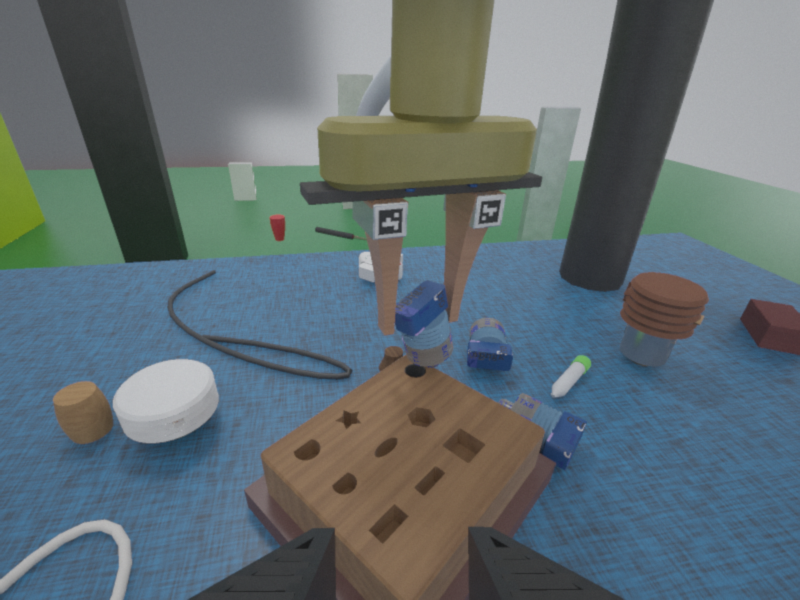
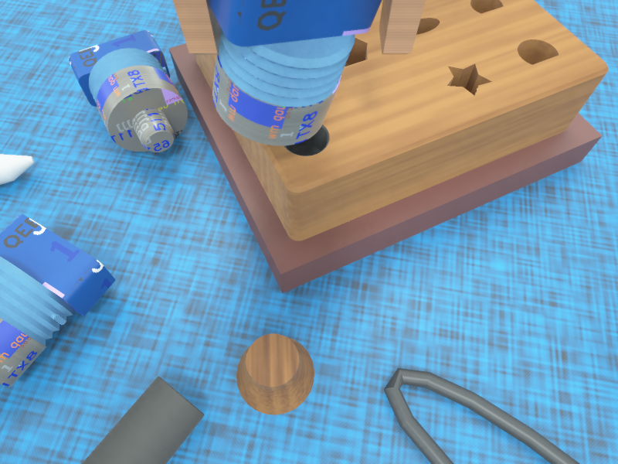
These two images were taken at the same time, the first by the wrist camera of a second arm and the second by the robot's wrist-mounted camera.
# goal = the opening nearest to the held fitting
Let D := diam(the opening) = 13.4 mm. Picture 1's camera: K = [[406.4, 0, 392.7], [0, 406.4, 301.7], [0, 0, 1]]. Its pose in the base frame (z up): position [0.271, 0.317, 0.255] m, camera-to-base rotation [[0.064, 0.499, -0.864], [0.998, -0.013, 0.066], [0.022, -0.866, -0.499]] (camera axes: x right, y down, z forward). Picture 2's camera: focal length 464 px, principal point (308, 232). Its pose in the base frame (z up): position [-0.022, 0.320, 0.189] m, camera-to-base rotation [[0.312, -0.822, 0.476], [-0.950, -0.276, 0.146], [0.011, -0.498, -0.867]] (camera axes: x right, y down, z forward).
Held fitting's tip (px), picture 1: (432, 362)
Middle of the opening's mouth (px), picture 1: (415, 370)
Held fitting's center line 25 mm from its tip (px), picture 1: (426, 333)
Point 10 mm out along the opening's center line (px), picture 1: (415, 358)
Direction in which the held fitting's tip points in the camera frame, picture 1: [0.21, 0.81, 0.55]
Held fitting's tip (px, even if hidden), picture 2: (263, 128)
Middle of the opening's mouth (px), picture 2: (305, 137)
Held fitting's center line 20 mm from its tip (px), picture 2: (276, 76)
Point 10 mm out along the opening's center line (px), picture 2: (305, 112)
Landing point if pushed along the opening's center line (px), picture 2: (264, 136)
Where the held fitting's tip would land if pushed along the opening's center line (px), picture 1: (431, 366)
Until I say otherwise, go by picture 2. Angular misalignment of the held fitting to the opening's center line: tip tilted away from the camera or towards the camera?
Away
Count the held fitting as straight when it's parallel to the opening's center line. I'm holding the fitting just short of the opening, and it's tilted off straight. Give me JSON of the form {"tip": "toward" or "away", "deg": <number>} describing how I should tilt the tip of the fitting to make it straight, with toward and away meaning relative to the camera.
{"tip": "toward", "deg": 2}
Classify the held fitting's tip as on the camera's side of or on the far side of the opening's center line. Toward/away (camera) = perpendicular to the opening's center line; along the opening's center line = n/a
Far side
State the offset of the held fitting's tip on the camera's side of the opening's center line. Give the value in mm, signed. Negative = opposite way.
-0.9
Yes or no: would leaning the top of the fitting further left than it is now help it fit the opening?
yes
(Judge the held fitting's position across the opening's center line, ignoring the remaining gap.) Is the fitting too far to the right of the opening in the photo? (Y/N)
N
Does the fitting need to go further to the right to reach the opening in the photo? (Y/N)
Y
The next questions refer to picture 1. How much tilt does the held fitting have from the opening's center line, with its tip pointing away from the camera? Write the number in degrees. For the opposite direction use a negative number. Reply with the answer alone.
6
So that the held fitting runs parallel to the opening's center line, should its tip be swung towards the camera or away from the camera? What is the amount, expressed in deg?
6 deg towards
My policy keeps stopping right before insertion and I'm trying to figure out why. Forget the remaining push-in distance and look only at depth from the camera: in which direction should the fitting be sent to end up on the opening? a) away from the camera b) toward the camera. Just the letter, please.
b
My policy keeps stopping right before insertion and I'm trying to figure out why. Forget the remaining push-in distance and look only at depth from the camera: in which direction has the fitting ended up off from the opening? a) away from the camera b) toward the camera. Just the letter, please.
a
